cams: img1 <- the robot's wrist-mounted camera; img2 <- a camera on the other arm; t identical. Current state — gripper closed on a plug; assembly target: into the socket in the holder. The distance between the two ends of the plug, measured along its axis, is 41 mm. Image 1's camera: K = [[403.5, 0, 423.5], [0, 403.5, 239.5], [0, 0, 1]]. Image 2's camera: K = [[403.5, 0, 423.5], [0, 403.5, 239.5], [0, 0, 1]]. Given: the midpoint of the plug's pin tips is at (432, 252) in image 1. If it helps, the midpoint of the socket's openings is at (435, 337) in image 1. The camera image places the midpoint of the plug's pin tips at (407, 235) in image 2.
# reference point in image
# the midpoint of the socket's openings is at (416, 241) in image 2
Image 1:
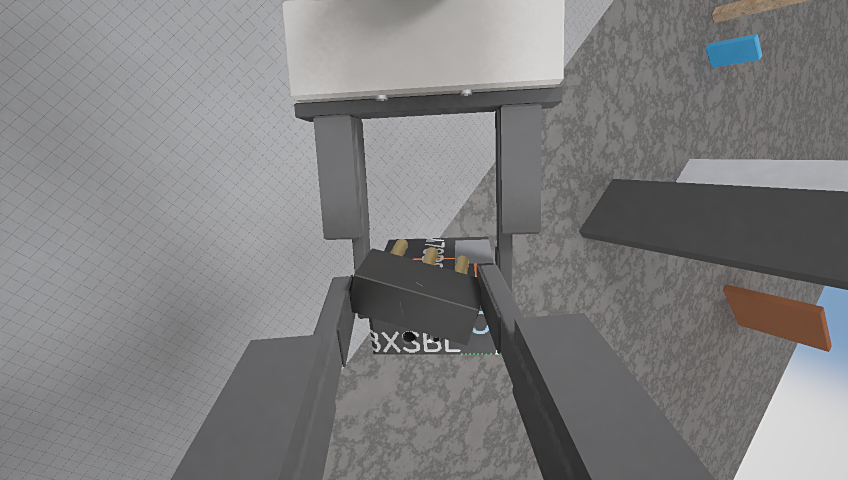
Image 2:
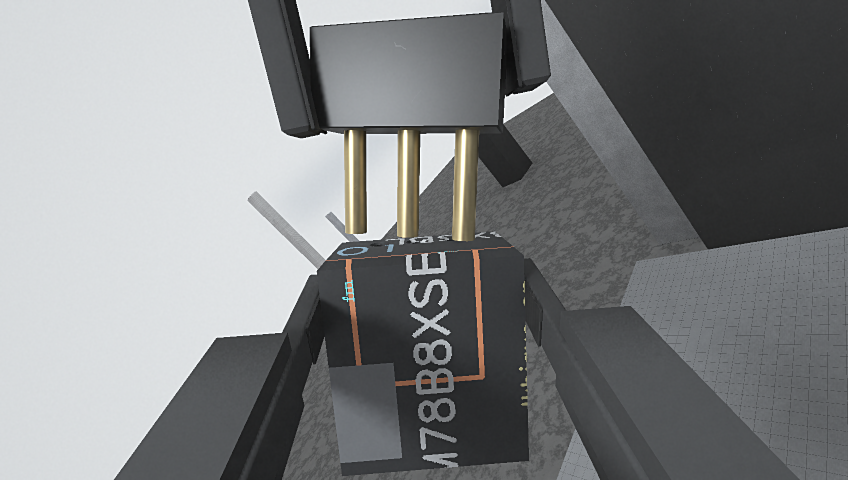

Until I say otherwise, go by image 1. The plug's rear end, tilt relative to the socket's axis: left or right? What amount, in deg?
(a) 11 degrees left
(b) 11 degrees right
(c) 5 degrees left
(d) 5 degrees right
c
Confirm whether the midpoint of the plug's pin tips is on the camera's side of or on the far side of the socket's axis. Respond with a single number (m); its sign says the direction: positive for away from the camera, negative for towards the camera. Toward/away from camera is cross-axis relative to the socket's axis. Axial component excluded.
-0.045
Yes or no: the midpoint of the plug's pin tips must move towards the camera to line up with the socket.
no
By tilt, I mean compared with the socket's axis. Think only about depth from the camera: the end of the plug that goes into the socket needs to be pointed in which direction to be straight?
Away from the camera
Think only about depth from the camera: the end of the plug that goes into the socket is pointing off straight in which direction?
Toward the camera
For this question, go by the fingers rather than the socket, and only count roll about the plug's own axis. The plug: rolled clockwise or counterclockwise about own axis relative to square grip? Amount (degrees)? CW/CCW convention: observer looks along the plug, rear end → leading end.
clockwise, 16 degrees
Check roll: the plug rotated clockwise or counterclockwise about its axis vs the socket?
clockwise
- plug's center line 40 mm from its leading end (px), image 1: (412, 309)
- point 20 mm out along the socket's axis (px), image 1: (432, 367)
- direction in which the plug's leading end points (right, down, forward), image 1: [0.17, -0.38, 0.91]
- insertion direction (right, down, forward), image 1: [0.08, -0.37, 0.93]
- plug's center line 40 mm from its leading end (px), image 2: (410, 36)
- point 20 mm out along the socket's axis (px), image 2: (412, 180)
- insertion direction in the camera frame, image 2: [0.07, 0.98, 0.18]
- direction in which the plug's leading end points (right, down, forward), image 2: [-0.02, 0.99, 0.17]
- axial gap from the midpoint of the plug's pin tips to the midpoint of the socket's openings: 0.010 m
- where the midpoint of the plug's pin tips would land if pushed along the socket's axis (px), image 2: (411, 280)
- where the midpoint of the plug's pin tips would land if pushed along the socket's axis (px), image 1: (433, 242)
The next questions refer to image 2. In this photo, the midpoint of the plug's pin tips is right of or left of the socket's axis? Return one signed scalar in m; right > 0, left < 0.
-0.002
